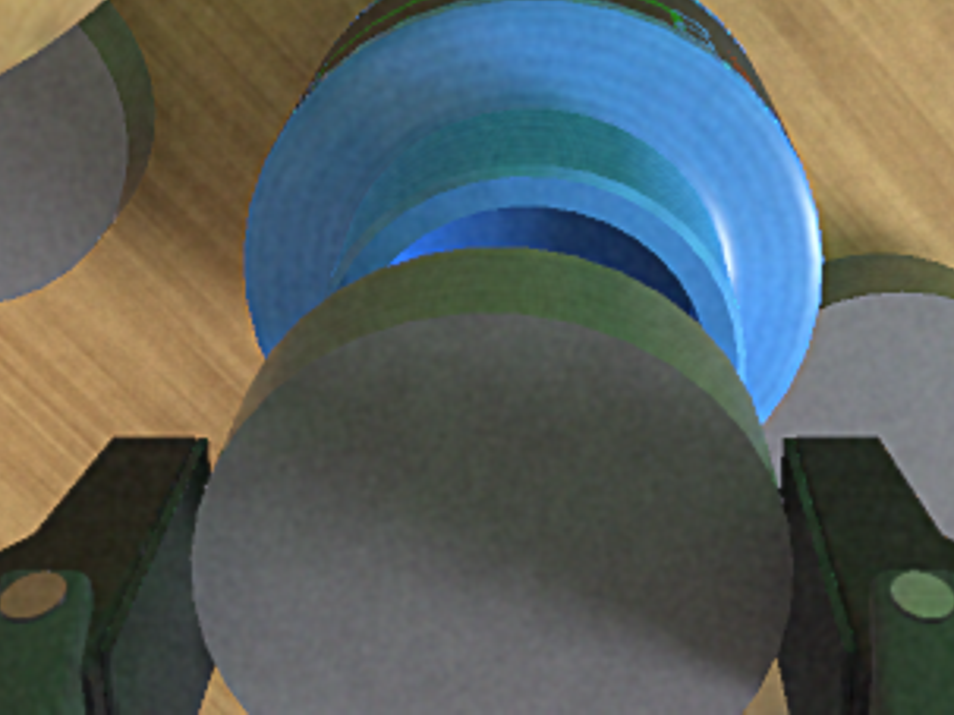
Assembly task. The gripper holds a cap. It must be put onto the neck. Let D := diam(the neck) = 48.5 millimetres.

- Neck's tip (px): [528, 370]
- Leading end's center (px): [499, 492]
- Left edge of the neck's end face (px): [319, 359]
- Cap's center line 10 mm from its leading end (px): [493, 565]
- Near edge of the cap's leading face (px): [513, 245]
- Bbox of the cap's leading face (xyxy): [229, 245, 769, 714]
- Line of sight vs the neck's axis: 33 degrees
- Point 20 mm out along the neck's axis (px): [523, 489]
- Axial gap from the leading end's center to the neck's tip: 16 mm
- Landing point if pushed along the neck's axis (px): [506, 396]
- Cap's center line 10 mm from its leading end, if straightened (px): [493, 565]
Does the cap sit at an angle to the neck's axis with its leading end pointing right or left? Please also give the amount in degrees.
0 degrees
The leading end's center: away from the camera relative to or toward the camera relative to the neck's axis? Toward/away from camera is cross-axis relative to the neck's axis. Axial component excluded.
Away
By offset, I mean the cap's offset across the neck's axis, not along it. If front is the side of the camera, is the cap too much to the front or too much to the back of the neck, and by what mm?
Too much to the back, 3 mm.
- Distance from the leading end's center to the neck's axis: 4 mm
